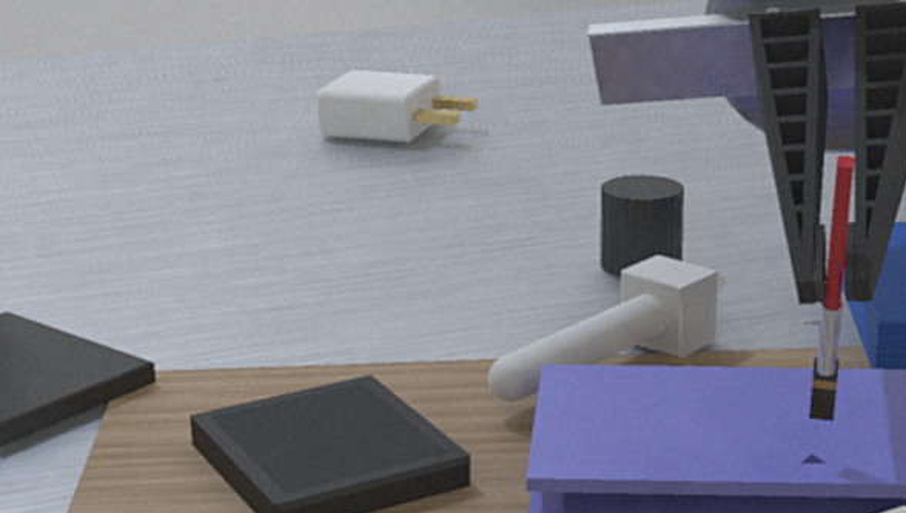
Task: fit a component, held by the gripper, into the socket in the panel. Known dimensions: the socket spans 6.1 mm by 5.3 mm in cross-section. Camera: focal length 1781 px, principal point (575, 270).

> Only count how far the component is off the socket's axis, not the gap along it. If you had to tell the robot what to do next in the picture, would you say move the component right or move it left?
I'd say move it left.
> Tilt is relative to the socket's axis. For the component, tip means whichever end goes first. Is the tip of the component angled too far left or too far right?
Too far left
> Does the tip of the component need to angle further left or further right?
Further right
